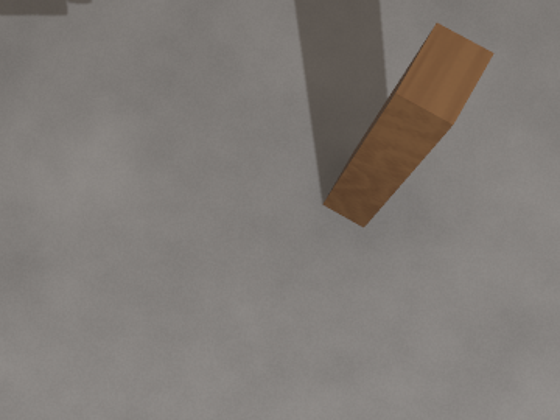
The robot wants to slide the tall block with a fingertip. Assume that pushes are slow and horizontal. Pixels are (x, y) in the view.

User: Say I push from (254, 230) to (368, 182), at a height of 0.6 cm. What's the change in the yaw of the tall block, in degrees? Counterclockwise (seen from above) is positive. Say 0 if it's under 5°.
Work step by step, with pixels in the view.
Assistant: In the view, it goes mostly right.
The center of mass is at (394, 140). Projected to the push's height, it's at (362, 184).
The push's line passes through the center of mass.
Pushing right, through the center of mass, slides it with almost no turn.
Answer: 0
